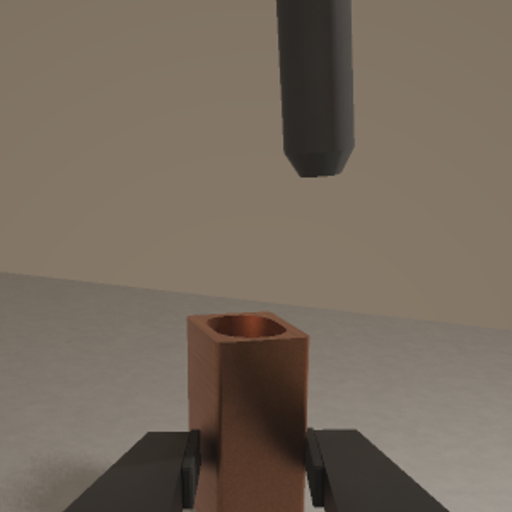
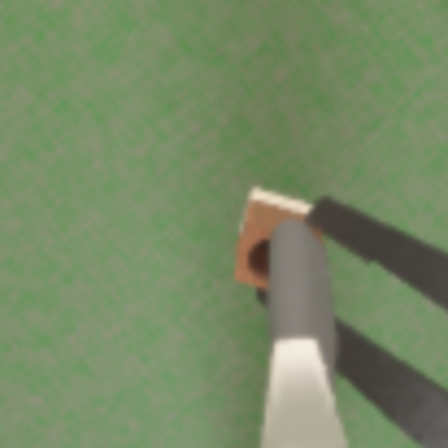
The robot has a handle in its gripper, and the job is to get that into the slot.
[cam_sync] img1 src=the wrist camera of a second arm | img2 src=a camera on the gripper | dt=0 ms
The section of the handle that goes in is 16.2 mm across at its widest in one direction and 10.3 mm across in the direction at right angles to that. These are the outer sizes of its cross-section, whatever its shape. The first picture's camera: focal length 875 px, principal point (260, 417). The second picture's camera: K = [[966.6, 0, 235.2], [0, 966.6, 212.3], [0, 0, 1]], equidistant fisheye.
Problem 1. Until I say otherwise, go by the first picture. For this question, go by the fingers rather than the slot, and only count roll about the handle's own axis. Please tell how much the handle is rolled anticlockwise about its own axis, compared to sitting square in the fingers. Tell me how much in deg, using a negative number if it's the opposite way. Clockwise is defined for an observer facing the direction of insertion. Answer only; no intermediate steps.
31
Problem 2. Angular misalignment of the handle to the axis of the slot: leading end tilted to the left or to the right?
Right
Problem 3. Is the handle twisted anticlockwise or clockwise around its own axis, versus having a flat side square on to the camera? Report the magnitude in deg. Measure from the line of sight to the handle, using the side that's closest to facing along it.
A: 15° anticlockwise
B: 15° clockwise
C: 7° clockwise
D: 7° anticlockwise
B
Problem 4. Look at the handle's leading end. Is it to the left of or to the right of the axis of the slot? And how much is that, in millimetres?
12 mm right
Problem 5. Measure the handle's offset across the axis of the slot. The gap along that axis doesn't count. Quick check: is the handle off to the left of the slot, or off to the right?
It's off to the right.
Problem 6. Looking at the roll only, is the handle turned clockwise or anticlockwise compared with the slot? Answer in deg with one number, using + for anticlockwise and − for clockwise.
-36
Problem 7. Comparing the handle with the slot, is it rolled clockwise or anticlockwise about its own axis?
Clockwise
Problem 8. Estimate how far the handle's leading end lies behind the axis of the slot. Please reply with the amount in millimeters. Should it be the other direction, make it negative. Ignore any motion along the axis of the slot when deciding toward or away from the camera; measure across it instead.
4
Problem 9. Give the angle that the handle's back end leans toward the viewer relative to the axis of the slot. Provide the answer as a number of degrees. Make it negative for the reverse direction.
2
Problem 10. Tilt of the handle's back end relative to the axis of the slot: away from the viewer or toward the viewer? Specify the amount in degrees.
2° toward
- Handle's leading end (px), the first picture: (320, 174)
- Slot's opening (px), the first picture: (245, 325)
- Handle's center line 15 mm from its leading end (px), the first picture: (317, 79)
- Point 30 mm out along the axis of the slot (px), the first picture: (246, 145)
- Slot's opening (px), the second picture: (280, 263)
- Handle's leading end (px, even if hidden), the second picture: (298, 243)
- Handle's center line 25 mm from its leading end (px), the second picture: (300, 279)
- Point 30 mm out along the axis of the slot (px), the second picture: (282, 296)
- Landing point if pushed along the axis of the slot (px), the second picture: (295, 220)
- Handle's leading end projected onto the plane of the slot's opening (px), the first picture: (316, 322)
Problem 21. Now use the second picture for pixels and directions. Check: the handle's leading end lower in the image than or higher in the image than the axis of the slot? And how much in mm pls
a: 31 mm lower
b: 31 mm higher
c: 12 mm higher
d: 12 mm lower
c
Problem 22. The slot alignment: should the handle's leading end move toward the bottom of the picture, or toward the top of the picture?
Down
